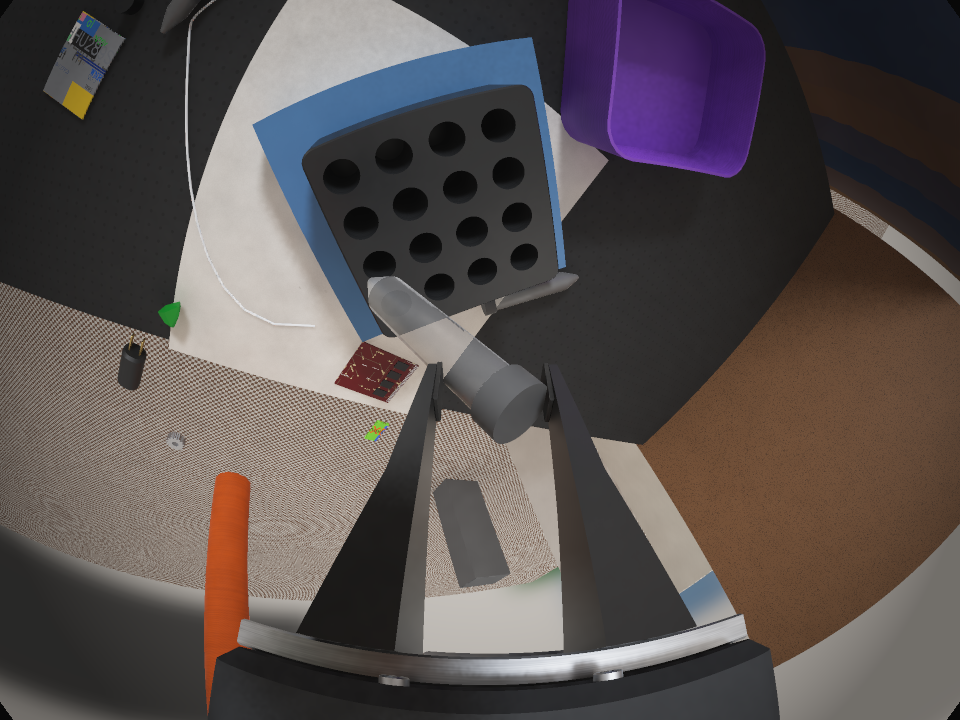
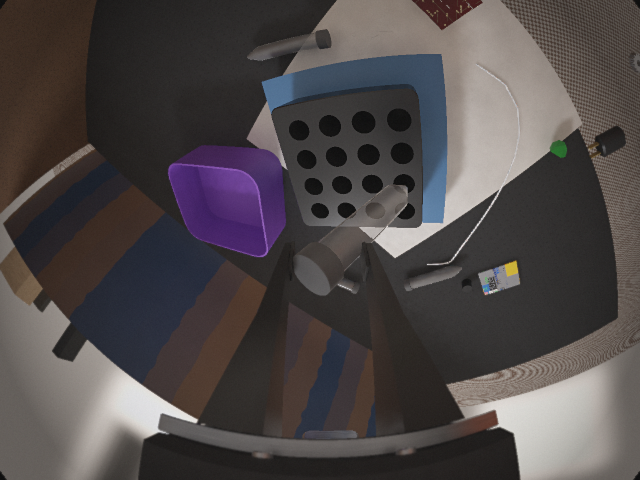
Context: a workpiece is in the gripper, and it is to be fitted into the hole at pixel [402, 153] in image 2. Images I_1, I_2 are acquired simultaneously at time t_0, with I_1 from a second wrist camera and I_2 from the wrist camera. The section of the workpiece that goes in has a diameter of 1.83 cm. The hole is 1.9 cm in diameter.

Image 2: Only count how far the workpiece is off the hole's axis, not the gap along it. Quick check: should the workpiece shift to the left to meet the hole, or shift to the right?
It should shift to the left.
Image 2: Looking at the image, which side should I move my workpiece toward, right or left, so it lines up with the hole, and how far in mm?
Left, 3 mm
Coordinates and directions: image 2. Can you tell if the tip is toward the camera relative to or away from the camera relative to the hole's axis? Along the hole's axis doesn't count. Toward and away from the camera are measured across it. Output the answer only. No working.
Away
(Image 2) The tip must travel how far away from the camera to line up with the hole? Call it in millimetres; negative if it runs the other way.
-12
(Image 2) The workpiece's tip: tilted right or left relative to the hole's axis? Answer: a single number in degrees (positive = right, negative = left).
22
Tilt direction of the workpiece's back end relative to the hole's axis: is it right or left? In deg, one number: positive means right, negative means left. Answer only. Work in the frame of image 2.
-22
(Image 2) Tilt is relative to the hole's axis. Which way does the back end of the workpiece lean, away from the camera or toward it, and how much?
Toward the camera, 3 degrees.
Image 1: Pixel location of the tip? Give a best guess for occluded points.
(371, 281)
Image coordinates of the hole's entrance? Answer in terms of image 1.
(379, 265)
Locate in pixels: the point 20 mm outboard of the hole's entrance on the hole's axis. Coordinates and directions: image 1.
(382, 282)
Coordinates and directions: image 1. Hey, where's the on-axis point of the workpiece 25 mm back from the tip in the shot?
(397, 304)
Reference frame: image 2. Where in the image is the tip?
(404, 188)
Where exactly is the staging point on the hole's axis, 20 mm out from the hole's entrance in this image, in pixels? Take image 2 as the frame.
(401, 162)
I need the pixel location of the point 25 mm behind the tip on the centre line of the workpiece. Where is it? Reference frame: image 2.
(389, 203)
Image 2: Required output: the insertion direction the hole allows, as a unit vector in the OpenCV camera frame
[0.30, -0.64, 0.70]
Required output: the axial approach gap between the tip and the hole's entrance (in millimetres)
38
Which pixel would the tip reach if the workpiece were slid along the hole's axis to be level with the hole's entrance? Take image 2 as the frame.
(405, 166)
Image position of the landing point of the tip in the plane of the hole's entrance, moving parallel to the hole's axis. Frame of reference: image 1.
(368, 249)
